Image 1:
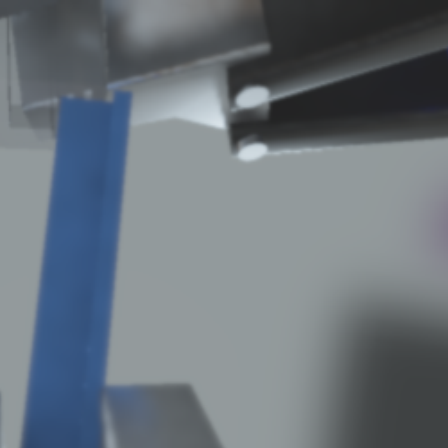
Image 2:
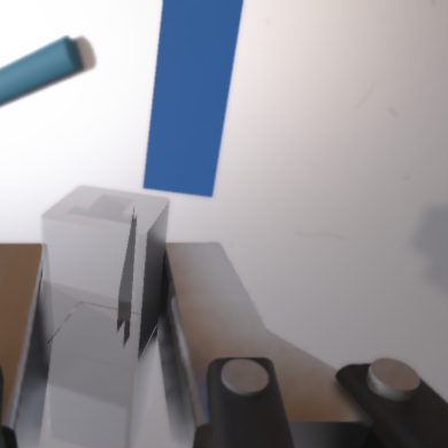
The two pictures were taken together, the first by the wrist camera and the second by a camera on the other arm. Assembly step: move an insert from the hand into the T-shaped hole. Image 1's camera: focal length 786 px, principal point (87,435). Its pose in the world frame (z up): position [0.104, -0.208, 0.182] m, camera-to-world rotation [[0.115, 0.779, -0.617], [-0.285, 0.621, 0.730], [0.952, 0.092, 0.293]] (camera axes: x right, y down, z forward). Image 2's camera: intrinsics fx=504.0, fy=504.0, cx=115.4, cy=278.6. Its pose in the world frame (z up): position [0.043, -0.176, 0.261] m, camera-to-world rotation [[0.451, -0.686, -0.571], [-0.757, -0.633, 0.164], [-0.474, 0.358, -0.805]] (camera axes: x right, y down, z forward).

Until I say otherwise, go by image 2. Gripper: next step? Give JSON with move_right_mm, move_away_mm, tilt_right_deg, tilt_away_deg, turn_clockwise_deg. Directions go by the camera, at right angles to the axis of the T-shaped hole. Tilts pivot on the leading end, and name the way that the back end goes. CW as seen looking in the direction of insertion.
{"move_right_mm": -8.9, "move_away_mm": 7.2, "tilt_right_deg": -2, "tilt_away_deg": -7, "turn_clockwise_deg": 6}
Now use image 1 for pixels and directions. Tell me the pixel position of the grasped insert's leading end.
(95,110)
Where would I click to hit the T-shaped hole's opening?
(44,118)
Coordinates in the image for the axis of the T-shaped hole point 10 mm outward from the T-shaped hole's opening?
(47,189)
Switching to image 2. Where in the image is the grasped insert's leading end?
(180,186)
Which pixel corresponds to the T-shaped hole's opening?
(108,206)
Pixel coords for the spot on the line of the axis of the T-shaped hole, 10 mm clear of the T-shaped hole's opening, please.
(111,133)
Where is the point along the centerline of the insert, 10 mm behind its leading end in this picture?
(192,97)
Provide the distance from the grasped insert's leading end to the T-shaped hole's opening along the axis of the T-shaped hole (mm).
6
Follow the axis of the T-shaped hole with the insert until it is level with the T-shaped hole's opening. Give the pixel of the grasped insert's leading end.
(175,232)
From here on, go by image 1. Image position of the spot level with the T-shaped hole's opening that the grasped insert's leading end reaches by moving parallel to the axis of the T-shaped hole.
(93,65)
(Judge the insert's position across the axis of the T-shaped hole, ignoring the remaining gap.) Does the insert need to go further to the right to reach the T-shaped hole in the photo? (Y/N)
N
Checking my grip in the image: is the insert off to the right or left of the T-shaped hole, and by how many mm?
Right, 6 mm
